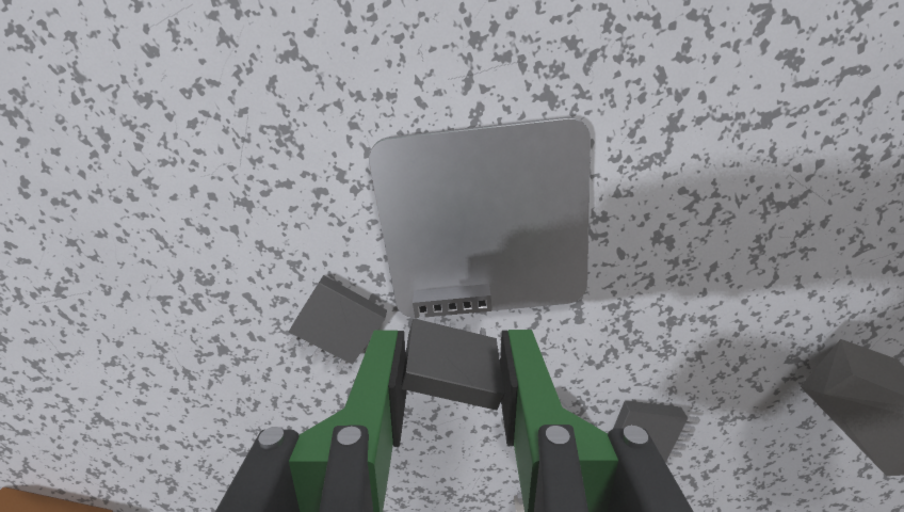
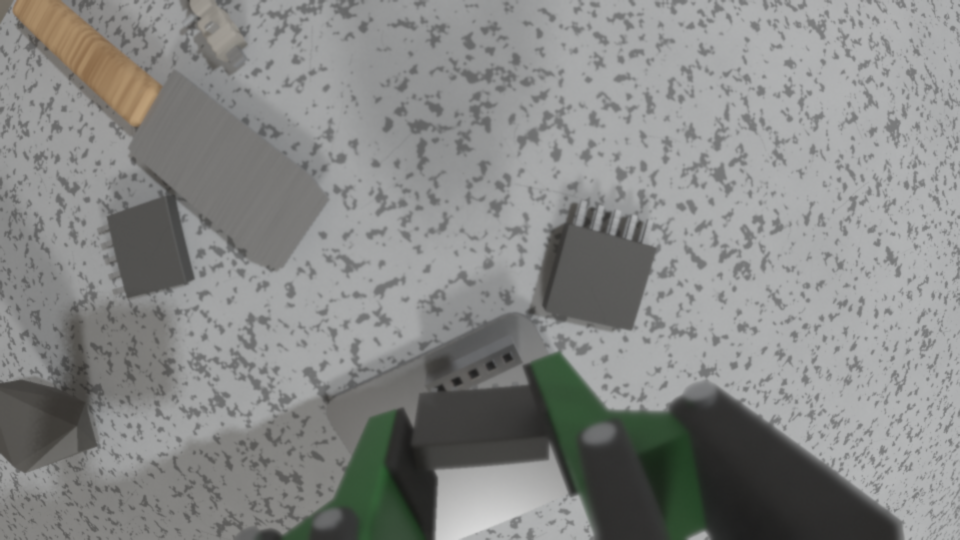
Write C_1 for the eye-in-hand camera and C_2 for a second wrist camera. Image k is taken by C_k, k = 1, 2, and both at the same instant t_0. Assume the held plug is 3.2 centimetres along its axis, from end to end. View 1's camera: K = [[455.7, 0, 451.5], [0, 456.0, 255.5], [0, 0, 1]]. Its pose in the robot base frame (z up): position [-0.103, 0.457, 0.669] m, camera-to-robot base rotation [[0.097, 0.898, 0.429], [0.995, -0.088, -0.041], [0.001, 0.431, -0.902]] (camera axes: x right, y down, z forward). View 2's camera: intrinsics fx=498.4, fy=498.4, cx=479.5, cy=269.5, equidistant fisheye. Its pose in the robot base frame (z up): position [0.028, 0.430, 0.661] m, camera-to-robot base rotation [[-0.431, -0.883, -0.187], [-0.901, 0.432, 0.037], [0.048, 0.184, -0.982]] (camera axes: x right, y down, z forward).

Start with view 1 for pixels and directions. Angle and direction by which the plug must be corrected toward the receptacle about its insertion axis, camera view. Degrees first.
22.5° counterclockwise
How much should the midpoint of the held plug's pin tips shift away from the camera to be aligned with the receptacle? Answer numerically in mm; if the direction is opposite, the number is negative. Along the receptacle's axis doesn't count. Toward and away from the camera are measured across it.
0
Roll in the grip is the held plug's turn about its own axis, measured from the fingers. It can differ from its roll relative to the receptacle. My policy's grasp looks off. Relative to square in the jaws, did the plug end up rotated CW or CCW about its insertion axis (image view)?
CW
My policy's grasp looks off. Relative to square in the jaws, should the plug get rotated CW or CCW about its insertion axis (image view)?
CCW
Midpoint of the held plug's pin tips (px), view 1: (452, 322)
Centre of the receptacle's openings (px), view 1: (452, 307)
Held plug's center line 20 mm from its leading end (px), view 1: (452, 362)
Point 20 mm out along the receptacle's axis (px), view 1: (452, 342)
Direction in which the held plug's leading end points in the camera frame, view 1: [0.00, -0.43, 0.90]
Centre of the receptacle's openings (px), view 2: (473, 374)
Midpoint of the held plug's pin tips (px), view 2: (474, 388)
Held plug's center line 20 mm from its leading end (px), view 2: (478, 425)
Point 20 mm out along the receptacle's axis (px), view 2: (476, 407)
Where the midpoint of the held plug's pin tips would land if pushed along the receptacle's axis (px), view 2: (473, 374)
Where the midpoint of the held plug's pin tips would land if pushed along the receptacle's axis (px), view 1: (452, 307)
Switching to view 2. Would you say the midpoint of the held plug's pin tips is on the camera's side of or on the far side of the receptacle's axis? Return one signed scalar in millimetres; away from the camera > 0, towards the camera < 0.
0
